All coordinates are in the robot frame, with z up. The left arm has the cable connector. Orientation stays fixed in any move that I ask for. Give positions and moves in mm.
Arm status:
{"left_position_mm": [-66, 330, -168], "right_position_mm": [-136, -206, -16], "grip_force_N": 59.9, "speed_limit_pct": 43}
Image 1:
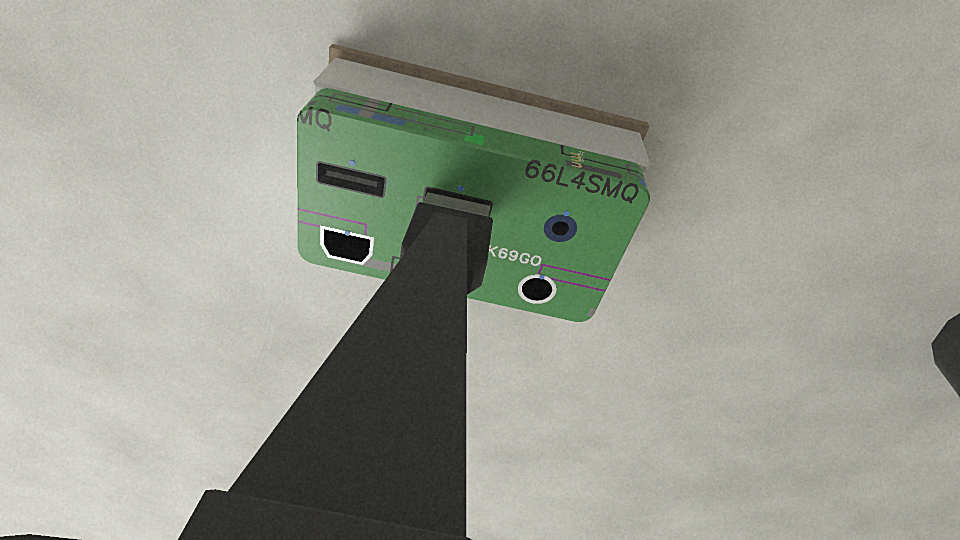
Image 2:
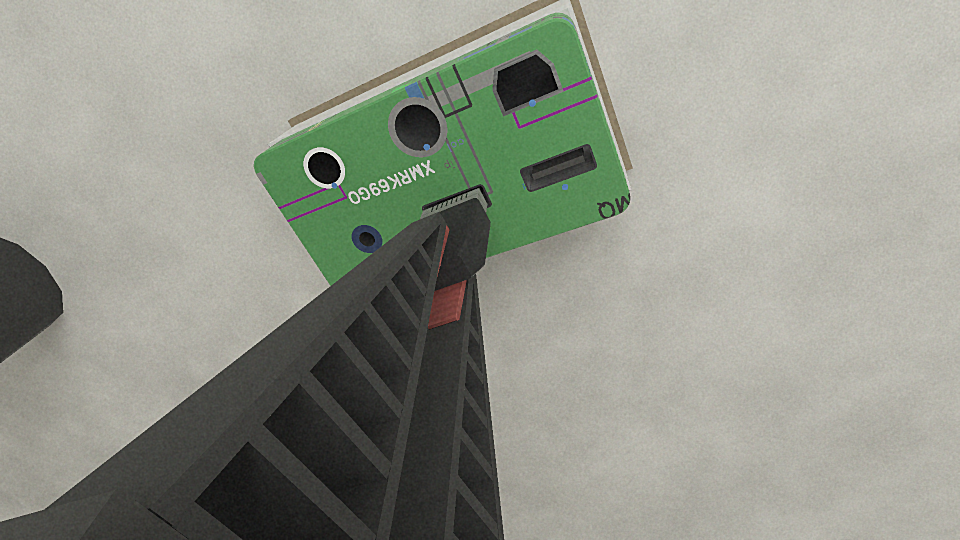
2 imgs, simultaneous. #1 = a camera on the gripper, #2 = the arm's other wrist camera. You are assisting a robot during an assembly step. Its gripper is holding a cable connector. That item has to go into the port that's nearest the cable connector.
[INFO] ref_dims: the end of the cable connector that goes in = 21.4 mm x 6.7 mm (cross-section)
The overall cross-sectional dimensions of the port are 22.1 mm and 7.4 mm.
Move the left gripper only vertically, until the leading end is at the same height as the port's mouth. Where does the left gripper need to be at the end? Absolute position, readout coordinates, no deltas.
[-66, 330, -169]
